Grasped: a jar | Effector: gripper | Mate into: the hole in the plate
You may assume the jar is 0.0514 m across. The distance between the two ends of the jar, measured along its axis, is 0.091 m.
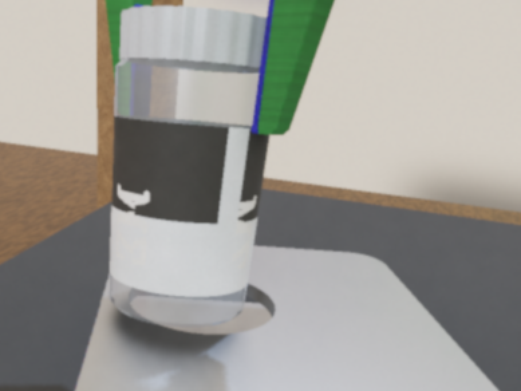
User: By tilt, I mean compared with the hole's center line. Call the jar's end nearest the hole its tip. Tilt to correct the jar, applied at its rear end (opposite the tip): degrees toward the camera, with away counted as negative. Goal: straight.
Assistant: 5°
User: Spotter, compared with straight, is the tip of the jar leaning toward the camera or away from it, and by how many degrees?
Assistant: Toward the camera, 5°
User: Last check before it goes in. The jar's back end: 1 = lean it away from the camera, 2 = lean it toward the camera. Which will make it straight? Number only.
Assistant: 2
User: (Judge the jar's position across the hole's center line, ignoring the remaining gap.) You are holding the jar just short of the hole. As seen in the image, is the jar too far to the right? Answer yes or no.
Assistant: No
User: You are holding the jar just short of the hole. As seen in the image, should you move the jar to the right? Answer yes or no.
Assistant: Yes
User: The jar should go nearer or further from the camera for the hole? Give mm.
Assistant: Further, 12.8 mm.
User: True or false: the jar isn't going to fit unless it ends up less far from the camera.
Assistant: False
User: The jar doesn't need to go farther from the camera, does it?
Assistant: Yes, it does.
